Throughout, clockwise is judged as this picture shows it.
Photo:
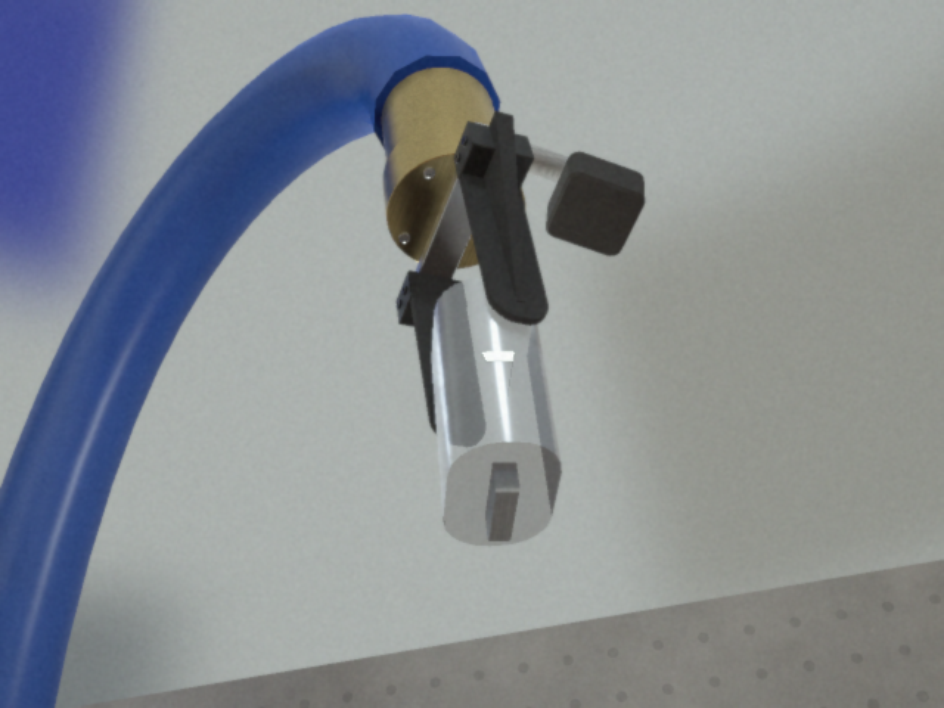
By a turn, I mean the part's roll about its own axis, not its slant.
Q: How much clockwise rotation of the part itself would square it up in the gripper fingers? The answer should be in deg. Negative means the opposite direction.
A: 17
